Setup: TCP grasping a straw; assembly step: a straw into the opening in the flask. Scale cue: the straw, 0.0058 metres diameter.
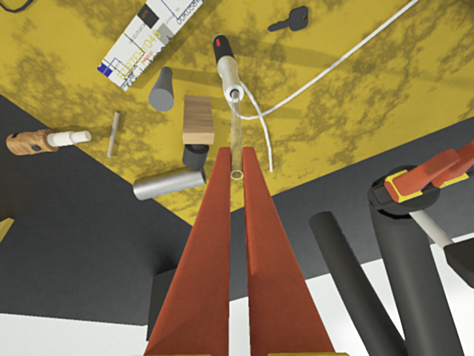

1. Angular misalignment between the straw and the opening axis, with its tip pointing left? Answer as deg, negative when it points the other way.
-6.6
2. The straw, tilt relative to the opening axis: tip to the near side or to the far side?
far side
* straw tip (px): (235, 94)
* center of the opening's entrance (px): (234, 93)
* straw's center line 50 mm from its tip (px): (236, 134)
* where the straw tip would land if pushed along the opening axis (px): (235, 92)
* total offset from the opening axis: 1 mm
